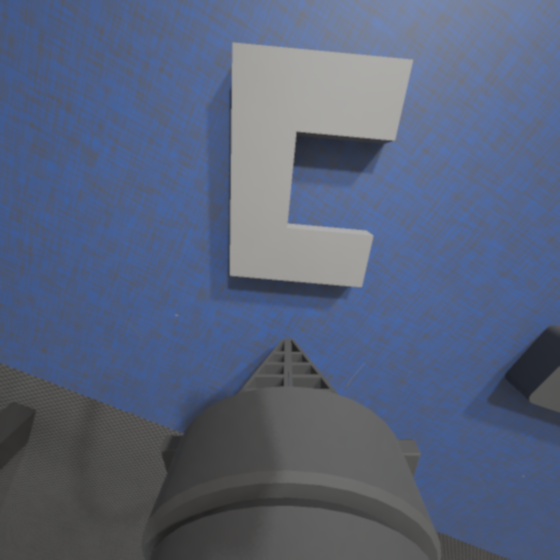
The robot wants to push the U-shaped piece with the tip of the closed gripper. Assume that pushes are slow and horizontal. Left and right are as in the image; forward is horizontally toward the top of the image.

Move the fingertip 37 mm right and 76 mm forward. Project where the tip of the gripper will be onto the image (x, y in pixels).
(360, 223)

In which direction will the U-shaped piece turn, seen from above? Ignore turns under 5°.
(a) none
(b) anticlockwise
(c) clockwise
b
